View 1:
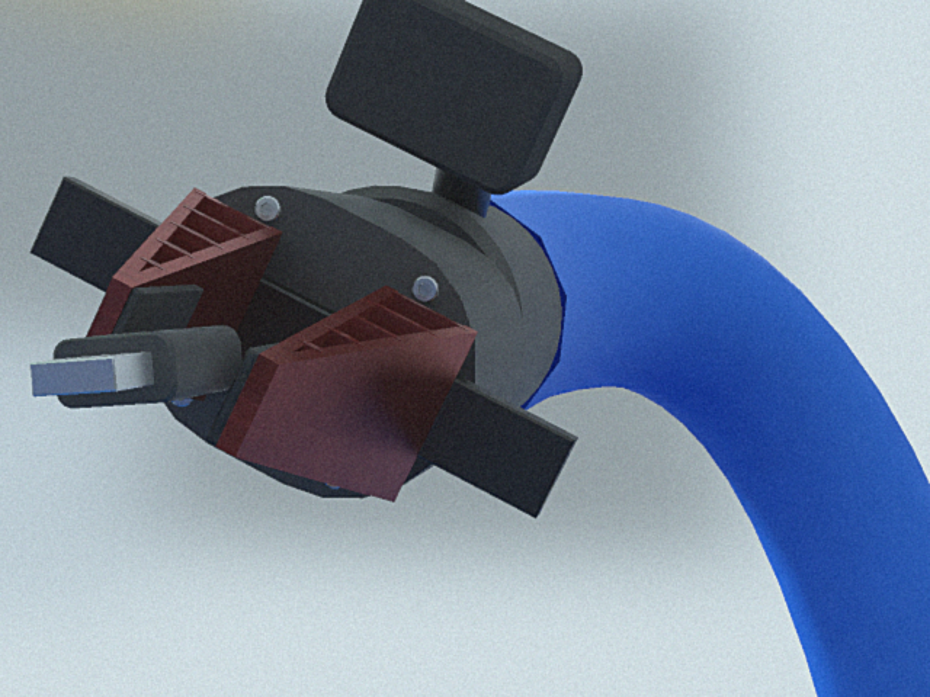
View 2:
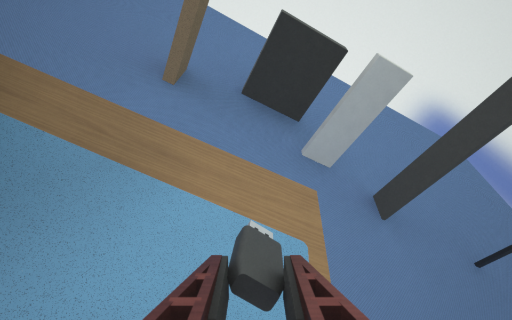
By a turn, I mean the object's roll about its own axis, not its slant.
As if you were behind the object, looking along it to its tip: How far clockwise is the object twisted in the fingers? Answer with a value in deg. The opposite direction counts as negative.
31

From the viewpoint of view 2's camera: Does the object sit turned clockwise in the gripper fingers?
Yes

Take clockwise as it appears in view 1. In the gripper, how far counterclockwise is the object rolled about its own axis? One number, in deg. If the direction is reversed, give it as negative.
31
